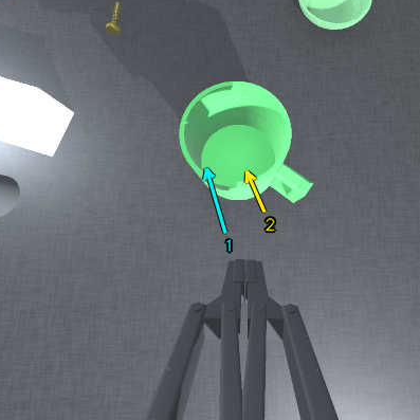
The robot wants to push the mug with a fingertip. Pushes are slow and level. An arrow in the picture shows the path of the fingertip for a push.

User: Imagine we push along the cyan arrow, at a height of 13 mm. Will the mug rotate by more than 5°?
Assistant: Yes
